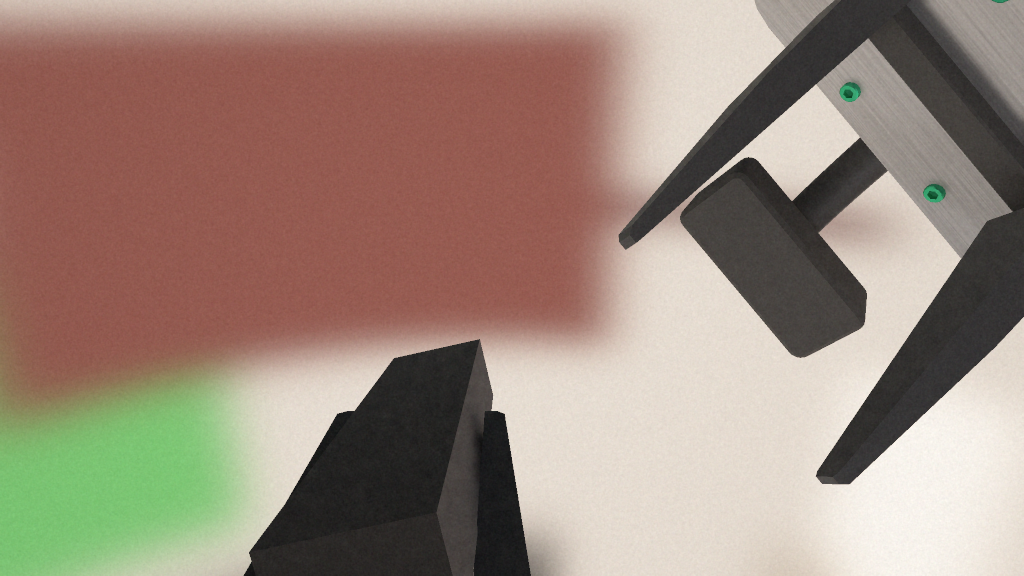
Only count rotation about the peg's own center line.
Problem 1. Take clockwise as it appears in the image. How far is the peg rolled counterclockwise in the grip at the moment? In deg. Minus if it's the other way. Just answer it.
12.7

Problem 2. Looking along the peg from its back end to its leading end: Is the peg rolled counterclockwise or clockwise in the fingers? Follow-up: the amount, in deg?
Counterclockwise, 12.7°

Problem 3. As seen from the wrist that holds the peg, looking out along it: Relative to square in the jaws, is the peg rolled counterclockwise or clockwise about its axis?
Counterclockwise

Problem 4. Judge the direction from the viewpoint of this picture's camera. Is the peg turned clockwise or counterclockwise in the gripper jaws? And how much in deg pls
Counterclockwise, 12.7°
